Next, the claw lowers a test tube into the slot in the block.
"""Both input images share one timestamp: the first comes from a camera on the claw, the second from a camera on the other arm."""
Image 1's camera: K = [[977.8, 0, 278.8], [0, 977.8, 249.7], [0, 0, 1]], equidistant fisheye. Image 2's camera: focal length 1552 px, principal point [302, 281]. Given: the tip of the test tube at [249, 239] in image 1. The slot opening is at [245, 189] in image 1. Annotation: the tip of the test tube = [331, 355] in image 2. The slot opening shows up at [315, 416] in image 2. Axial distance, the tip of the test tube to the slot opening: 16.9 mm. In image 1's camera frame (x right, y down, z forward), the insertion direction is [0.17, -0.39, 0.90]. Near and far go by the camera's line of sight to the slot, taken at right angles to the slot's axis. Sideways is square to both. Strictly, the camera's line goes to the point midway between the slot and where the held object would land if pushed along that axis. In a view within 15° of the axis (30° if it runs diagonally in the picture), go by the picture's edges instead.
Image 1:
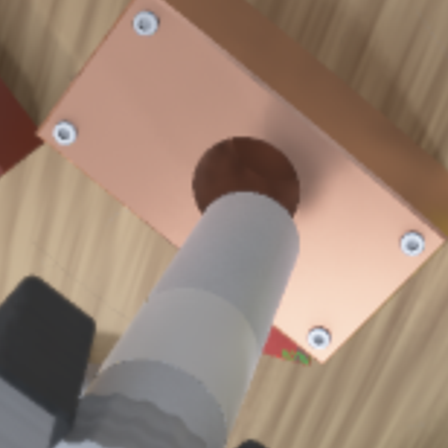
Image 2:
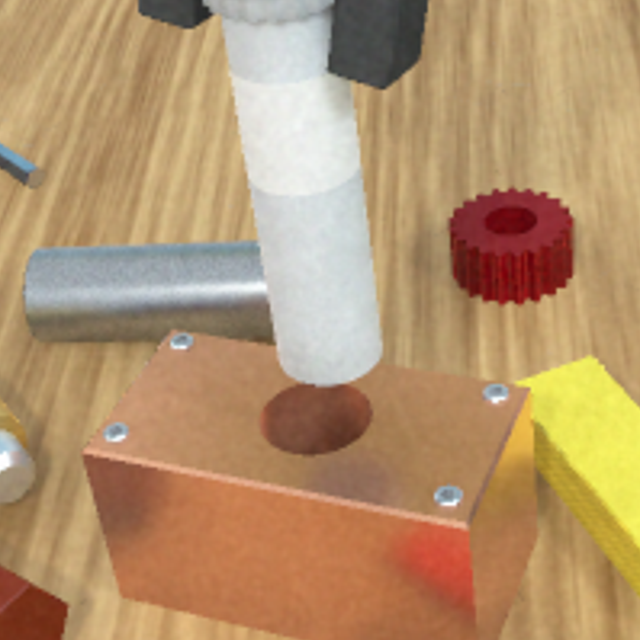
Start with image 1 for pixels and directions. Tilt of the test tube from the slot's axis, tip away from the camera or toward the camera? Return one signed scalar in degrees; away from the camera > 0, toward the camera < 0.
0
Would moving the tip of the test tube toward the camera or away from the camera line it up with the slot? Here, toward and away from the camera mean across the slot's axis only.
Toward
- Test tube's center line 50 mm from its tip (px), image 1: [181, 370]
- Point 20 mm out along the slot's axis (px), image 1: [224, 225]
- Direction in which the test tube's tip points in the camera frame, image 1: [0.17, -0.39, 0.91]
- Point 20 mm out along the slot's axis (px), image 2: [303, 337]
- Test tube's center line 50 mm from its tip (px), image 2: [298, 130]
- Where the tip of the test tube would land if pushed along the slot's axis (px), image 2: [340, 422]
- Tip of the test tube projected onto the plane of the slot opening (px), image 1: [265, 207]
